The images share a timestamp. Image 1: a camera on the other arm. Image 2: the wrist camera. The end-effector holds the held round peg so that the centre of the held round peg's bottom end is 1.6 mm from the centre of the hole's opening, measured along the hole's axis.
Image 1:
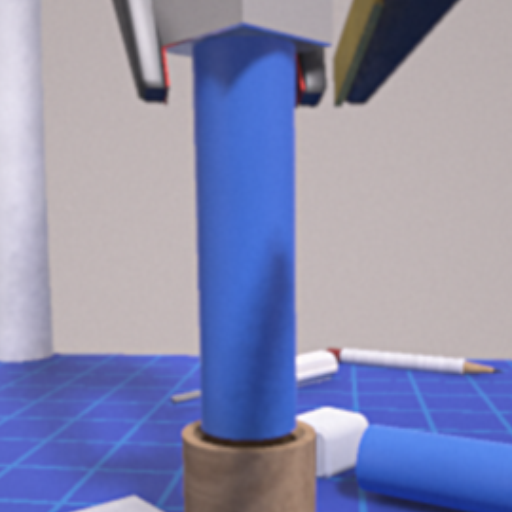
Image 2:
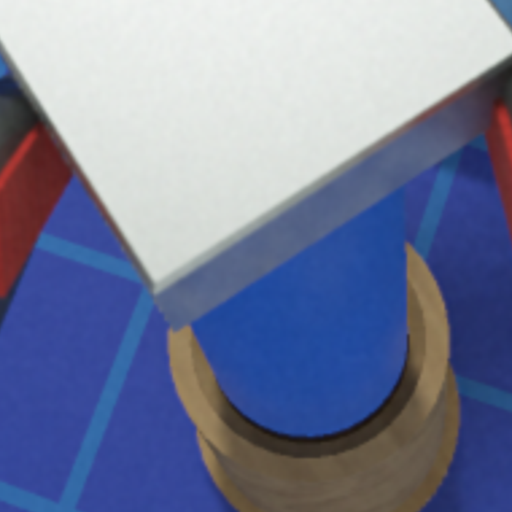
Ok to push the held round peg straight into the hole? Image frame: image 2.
Yes. It's lined up and straight, so slide it straight in.
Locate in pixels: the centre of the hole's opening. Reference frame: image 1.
(248, 431)
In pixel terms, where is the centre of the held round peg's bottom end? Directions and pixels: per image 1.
(248, 424)
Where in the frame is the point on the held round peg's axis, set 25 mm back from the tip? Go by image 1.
(247, 326)
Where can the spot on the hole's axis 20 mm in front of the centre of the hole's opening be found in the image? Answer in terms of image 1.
(248, 352)
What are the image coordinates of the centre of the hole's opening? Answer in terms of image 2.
(307, 337)
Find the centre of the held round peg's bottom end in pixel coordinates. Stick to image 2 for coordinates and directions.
(306, 333)
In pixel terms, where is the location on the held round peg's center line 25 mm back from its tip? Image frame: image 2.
(293, 280)
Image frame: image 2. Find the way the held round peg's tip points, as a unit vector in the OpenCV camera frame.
[0.10, 0.40, 0.91]
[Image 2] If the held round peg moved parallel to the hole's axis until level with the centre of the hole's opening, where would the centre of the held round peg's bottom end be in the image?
(307, 336)
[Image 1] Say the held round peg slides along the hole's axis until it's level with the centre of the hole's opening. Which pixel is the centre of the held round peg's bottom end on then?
(249, 431)
